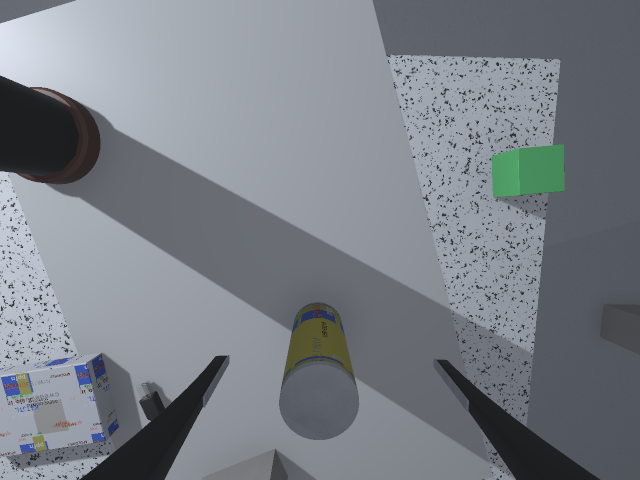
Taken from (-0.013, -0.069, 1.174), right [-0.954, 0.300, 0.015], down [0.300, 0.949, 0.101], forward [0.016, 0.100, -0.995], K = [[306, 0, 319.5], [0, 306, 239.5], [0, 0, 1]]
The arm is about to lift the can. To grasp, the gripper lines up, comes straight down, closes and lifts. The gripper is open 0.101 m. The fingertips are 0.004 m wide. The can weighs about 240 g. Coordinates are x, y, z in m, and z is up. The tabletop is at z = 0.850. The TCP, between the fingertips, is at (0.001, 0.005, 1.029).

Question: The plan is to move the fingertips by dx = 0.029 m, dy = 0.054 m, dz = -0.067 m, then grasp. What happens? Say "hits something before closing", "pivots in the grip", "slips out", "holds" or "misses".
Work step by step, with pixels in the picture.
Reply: Open fingertips: (241, 393) and (379, 395)
Their height above the table: 0.112 m
Way in: clear.
The fingers overlap it by 0.022 m from their tips.
Width at the pads: 0.051 m
Once gripped, the pads press on it about 15° from head-on.
Weight: about 240 g
Center of mass: (318, 354), 0.009 m horizontally from the middle of where it's gripped
The pads can hold that.
Answer: holds

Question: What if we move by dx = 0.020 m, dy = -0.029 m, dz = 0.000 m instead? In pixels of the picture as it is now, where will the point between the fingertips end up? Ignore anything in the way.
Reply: (275, 318)

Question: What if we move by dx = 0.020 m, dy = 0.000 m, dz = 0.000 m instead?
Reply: (293, 372)
